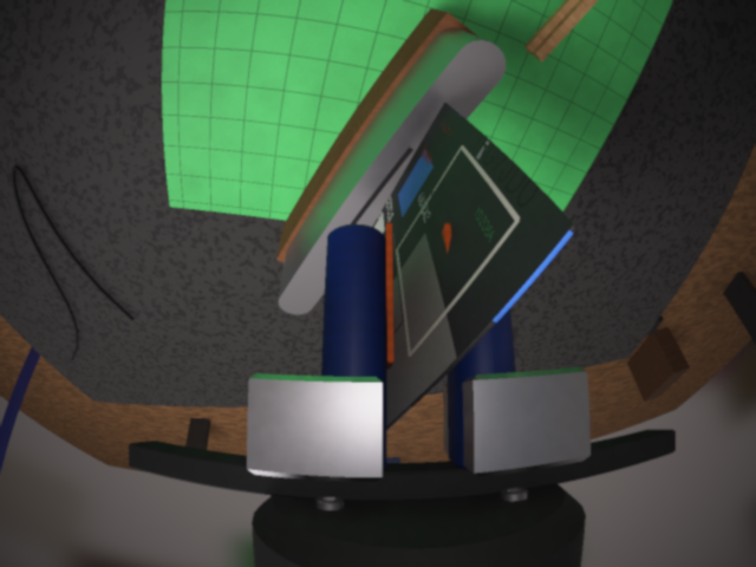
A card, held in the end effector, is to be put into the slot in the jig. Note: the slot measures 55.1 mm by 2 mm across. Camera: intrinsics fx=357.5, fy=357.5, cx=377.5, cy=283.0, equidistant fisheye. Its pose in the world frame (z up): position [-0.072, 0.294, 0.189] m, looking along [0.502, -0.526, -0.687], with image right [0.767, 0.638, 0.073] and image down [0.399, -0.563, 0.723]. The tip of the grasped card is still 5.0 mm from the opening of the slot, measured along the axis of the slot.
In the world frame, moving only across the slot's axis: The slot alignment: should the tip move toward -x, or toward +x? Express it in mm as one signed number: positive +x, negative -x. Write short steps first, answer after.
Move to the right ≈ -16.3 mm, along [0.65, 0.76, 0.00]
Move further from the camera ≈ 15.1 mm, along [0.76, -0.65, 0.00]
x: -16.3 × 0.65 + 15.1 × 0.76 = 0.9 mm
=> 0.9
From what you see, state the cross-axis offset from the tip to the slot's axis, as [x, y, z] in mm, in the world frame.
[1.0, -22.2, 0.0]
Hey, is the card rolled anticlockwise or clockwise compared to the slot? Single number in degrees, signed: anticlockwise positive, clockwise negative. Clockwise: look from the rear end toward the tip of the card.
7
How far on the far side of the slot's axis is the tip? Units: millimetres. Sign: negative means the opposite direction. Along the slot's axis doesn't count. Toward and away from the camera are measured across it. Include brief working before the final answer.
Tip at [407, 167], slot at [369, 202]
Gap along the axis ≈ 5.0 mm
Pushed straight in, it lands at [405, 161]
Its miss has a component of 33.9 px nearer to the camera
Scale that way ≈ 2.25 px/mm
Offset = 33.9 / 2.25 = 15.1 mm
=> -15.1
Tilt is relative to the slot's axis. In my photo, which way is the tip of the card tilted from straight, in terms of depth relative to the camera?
Away from the camera
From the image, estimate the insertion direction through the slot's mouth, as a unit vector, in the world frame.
[0.00, 0.00, -1.00]
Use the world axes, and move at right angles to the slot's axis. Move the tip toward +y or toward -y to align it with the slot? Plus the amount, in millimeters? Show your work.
Move to the right ≈ -16.3 mm, along [0.65, 0.76, 0.00]
Move further from the camera ≈ 15.1 mm, along [0.76, -0.65, 0.00]
y: -16.3 × 0.76 + 15.1 × -0.65 = -22.2 mm
=> 22.2 mm -y
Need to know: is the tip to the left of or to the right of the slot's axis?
Right
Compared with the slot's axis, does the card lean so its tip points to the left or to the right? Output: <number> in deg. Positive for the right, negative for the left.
1
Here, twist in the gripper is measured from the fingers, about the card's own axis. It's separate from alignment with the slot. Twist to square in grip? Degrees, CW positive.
-27°
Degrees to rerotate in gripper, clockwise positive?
-27°
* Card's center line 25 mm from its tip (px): [415, 196]
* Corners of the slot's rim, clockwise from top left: [408, 147], [413, 150], [337, 248], [333, 246]
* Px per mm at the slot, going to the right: 2.6
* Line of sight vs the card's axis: 21°
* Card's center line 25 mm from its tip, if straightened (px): [419, 206]
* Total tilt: 9°
